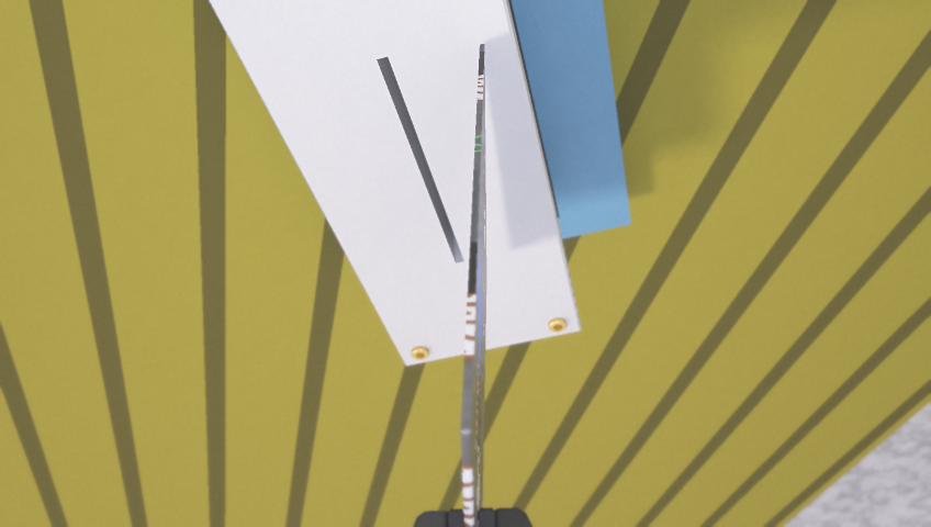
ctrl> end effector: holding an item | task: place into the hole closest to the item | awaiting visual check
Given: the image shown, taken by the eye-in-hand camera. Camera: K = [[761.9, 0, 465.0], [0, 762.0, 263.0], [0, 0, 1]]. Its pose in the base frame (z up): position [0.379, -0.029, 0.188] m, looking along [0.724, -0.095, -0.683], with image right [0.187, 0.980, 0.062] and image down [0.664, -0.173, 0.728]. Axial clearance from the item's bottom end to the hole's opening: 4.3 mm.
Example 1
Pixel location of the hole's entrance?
[426, 173]

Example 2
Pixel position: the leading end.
[483, 175]

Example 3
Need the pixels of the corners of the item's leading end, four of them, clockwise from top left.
[479, 51], [484, 51], [486, 276], [482, 276]

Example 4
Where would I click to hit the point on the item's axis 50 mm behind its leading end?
[478, 357]

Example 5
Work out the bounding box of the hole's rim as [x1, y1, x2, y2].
[377, 57, 464, 262]

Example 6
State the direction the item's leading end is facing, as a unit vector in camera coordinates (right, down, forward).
[0.03, -0.62, 0.79]

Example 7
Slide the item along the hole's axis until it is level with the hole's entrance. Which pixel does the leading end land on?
[481, 162]

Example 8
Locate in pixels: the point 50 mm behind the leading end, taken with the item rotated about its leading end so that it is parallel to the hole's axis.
[509, 389]

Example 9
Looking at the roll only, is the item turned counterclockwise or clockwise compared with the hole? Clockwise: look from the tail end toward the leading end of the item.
clockwise

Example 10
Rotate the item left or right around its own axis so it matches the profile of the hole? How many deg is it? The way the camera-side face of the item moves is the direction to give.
left, 13°

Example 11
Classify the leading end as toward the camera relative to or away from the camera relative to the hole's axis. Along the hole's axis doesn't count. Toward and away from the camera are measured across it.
toward

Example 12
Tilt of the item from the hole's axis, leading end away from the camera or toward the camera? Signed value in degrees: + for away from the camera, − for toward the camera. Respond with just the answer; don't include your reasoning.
9

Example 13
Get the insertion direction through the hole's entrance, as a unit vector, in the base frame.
[0.00, 0.00, -1.00]

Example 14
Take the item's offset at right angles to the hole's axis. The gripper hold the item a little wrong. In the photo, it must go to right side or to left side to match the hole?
Left side

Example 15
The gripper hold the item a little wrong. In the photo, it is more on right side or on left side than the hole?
Right side

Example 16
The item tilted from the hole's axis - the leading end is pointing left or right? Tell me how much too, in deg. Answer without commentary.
right, 5°

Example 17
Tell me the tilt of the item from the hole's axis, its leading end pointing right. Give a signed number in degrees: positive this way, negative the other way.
5

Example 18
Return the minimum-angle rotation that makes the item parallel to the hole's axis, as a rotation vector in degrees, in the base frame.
[-4, 10, 0]

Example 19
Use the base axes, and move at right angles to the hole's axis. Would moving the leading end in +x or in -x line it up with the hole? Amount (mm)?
+x, 0.2 mm
